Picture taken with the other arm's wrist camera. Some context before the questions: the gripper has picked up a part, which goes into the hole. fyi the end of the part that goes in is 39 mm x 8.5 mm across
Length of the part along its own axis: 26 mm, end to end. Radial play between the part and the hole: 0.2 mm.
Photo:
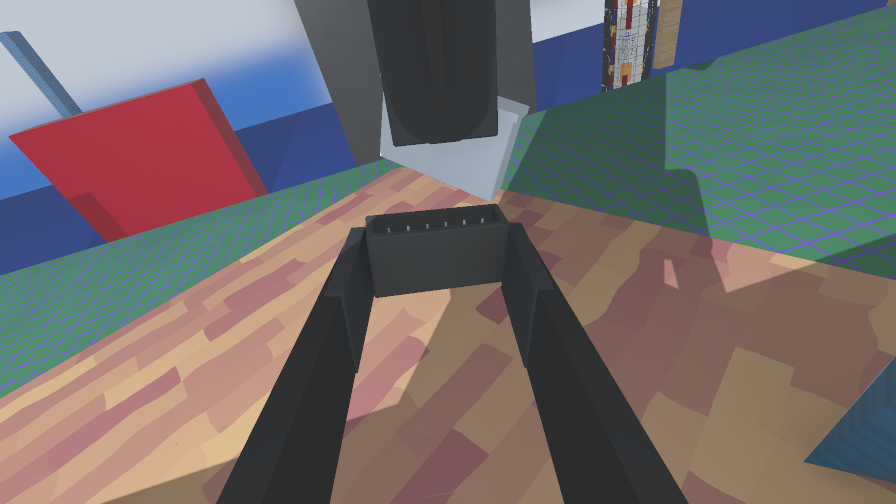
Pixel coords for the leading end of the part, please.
(438, 173)

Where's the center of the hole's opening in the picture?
(436, 219)

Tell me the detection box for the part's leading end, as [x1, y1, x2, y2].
[378, 147, 500, 202]

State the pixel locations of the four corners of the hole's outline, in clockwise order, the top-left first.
(372, 218), (492, 206), (501, 220), (373, 234)

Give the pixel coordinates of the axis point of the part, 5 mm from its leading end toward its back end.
(440, 158)

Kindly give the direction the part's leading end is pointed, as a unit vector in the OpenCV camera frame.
[-0.15, 0.75, 0.64]

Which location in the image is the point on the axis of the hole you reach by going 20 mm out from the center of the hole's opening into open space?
(436, 158)

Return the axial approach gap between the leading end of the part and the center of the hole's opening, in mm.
12.0

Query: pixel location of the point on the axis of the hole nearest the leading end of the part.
(436, 184)

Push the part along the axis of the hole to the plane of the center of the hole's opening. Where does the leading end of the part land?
(438, 206)

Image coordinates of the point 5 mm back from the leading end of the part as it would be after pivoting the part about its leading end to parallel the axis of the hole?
(438, 157)

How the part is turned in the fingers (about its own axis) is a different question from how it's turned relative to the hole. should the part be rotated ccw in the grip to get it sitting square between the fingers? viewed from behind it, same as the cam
yes

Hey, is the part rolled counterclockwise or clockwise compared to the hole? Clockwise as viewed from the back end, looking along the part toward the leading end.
Clockwise

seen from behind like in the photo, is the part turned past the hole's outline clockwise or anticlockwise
clockwise

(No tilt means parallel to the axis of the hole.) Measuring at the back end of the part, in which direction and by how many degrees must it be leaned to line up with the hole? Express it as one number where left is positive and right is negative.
+9°

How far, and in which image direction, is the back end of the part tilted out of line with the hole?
9° to the right

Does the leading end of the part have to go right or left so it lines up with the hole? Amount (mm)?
0.5 mm left

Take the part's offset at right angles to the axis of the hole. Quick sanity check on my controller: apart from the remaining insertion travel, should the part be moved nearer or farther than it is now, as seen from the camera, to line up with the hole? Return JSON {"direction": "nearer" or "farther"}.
{"direction": "nearer"}

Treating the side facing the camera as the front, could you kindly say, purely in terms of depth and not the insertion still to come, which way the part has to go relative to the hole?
Toward the front

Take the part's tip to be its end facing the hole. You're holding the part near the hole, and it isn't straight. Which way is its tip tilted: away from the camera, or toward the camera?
away

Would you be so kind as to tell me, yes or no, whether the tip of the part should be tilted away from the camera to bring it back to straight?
No
